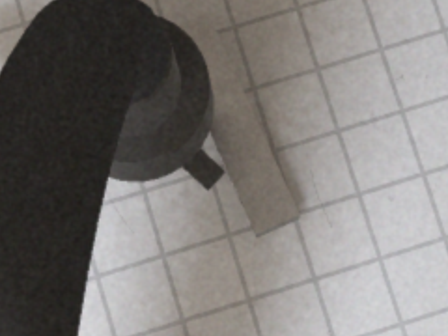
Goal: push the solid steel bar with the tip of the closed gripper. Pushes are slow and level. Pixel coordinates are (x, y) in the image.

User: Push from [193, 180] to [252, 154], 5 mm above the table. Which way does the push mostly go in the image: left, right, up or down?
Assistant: right

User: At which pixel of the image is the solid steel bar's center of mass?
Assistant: [232, 124]

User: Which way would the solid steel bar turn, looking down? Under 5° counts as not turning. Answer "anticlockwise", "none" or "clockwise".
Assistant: anticlockwise
